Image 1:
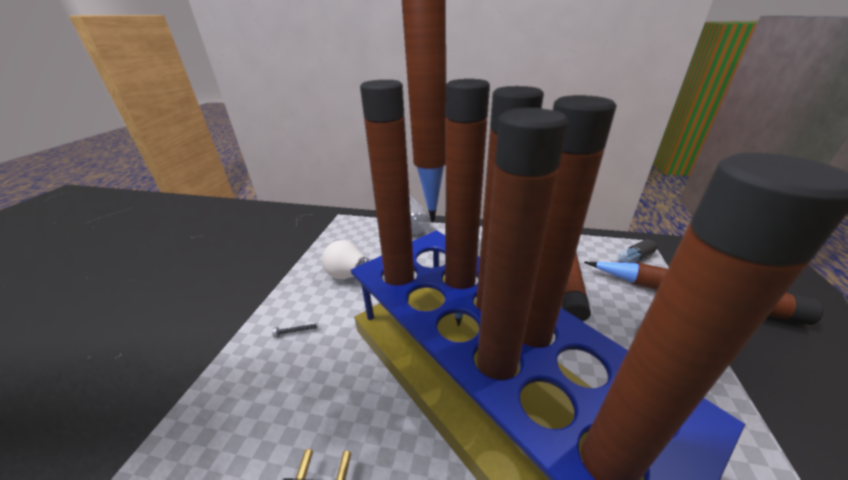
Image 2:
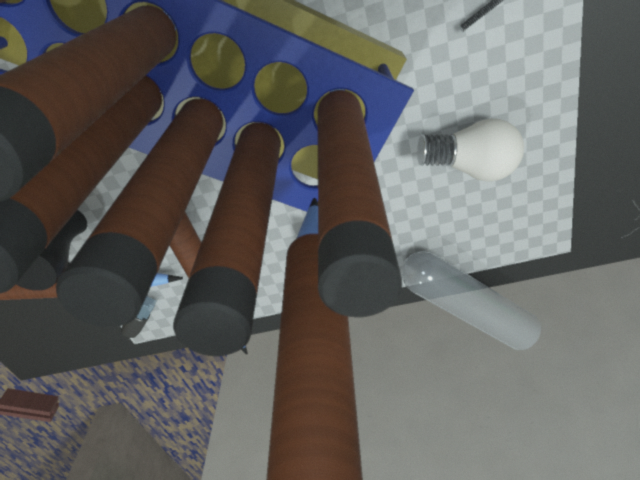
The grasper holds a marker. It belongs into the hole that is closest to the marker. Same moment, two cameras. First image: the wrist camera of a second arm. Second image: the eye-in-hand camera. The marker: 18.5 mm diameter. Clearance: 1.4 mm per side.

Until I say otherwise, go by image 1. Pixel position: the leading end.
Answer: (432, 222)

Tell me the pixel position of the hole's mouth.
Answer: (432, 256)

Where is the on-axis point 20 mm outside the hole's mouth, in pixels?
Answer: (432, 230)

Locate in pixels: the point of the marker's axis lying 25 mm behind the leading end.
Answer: (431, 184)

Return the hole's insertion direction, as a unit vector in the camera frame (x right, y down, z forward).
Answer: [0.02, 0.83, 0.56]

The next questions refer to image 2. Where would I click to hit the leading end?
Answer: (314, 199)

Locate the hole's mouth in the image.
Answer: (314, 168)

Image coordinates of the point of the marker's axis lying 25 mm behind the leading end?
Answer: (314, 234)

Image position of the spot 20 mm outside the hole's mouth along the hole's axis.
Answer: (314, 190)

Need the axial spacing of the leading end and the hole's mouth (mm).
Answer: 25.2

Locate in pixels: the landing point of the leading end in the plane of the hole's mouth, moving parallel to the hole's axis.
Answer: (314, 170)

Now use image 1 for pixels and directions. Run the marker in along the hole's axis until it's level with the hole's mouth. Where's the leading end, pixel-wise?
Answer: (433, 255)

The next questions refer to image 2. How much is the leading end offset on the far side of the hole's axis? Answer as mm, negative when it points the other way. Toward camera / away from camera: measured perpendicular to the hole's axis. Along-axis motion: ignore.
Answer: 1.2

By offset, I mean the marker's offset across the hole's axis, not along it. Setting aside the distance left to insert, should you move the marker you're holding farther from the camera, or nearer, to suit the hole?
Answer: Nearer

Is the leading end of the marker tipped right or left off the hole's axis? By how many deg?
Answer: 0.2 degrees left

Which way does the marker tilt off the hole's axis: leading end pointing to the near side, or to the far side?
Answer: far side

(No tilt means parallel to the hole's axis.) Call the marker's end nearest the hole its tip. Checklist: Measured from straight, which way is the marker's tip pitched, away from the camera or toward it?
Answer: The tip is pitched 1.9° away from the camera.

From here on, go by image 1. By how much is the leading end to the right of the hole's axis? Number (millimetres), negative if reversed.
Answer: 0.6

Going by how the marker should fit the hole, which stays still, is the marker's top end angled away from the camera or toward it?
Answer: The top end is angled 1.5 degrees toward the camera.

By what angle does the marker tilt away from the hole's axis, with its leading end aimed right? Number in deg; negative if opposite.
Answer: 1.1

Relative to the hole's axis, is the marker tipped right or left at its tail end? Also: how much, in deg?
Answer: 1.1 degrees left
